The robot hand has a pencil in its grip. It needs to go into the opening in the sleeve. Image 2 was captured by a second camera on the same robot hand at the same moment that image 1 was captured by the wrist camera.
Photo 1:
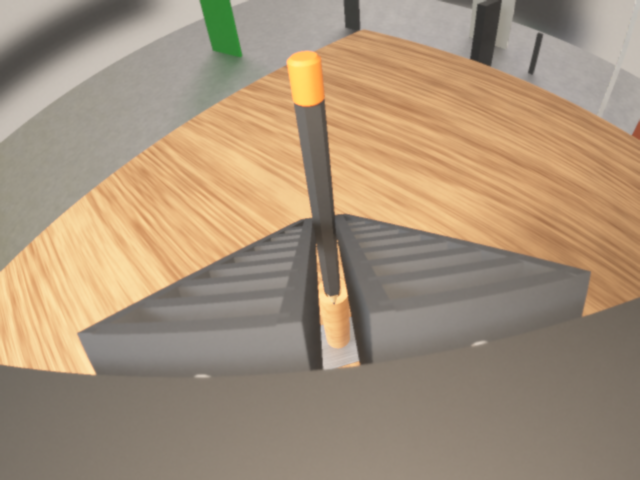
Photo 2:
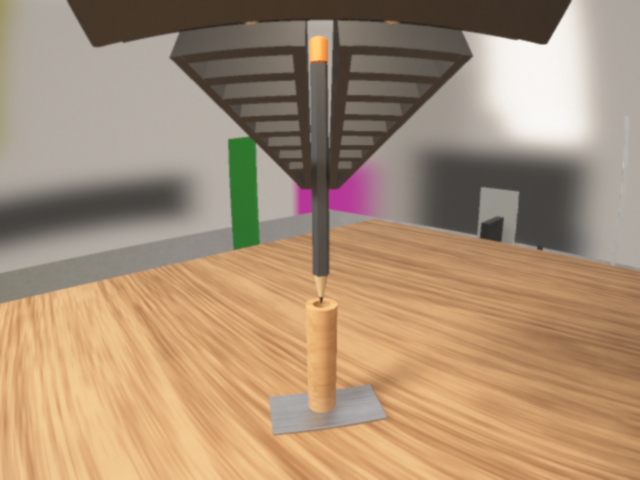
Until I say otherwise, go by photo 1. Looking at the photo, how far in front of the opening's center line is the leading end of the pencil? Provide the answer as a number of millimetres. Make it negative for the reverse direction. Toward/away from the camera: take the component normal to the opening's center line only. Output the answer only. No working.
11.8

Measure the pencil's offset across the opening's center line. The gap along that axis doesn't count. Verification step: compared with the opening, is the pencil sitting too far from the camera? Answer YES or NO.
NO

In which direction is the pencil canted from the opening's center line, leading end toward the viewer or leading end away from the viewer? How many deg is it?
0°

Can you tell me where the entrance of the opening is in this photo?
(332, 290)

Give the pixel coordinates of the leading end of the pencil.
(334, 303)

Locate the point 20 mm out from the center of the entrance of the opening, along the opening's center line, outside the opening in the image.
(330, 272)

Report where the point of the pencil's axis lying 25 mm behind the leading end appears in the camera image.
(331, 281)

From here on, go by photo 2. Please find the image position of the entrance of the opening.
(321, 304)

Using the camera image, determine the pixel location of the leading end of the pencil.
(321, 303)

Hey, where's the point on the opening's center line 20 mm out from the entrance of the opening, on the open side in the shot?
(321, 271)

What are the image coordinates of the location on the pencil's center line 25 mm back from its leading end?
(320, 258)

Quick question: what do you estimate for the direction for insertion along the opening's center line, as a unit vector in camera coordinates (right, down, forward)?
[0.01, 0.97, 0.24]

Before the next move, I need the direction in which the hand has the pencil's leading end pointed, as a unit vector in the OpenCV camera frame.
[0.01, 0.97, 0.24]

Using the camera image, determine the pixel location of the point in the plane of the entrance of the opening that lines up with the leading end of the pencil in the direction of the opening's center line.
(321, 313)

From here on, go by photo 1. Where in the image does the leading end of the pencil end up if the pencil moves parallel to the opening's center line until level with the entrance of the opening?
(334, 308)
